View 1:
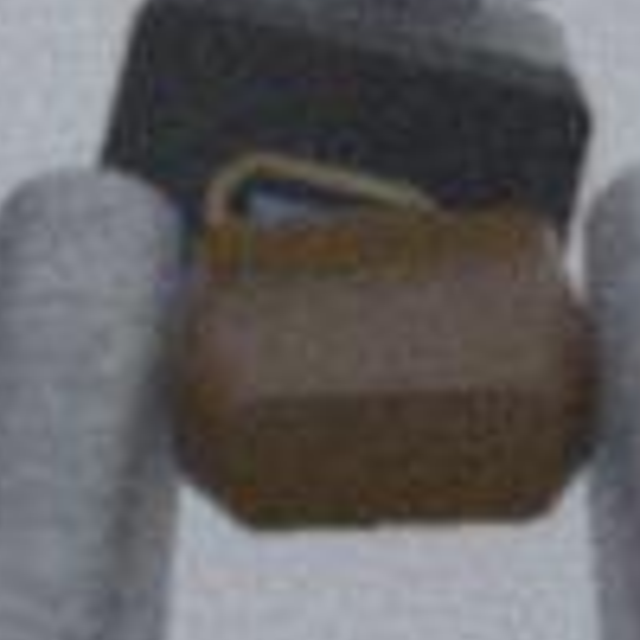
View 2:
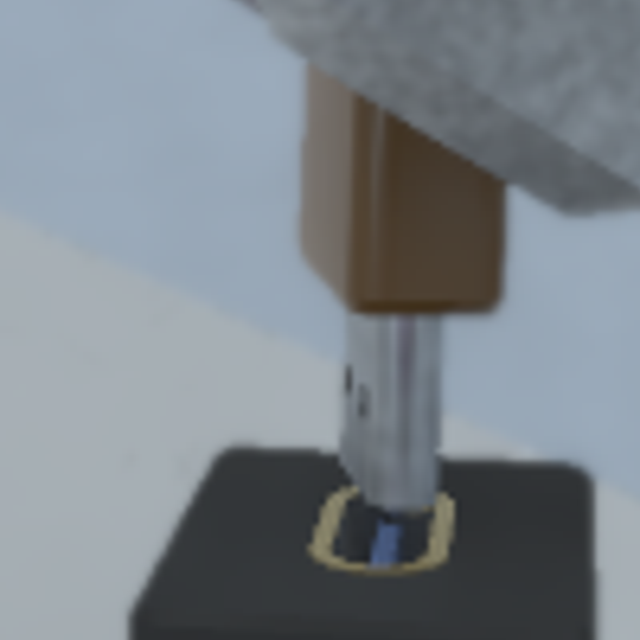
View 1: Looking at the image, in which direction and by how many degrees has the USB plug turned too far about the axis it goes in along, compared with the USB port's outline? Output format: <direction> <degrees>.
counterclockwise 14
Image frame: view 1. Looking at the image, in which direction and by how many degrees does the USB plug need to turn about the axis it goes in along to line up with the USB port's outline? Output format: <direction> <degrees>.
clockwise 14
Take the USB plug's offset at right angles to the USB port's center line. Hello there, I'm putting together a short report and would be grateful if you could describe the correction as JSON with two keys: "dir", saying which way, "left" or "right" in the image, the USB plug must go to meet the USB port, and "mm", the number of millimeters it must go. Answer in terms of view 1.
{"dir": "left", "mm": 1.8}
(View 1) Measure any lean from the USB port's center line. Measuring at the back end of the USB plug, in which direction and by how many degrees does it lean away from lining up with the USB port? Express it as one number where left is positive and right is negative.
-2°
